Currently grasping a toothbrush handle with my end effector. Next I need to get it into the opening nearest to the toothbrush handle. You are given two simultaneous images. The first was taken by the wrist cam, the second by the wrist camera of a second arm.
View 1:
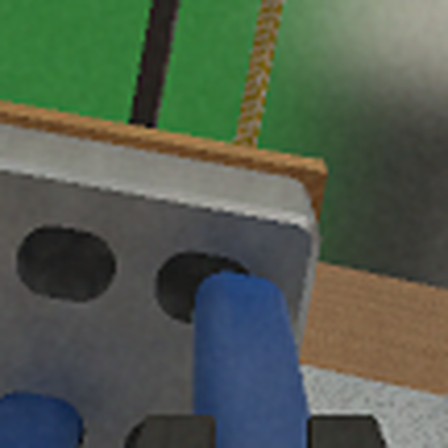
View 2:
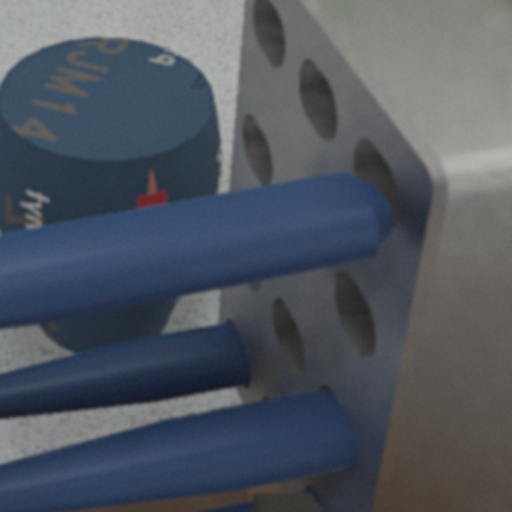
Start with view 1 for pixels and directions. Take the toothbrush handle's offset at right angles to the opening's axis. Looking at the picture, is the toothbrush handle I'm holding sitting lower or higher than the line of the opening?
lower

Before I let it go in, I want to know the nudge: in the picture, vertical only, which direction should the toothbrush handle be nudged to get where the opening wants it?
Up

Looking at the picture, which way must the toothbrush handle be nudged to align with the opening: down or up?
Up

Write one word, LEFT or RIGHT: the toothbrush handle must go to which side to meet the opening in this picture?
LEFT
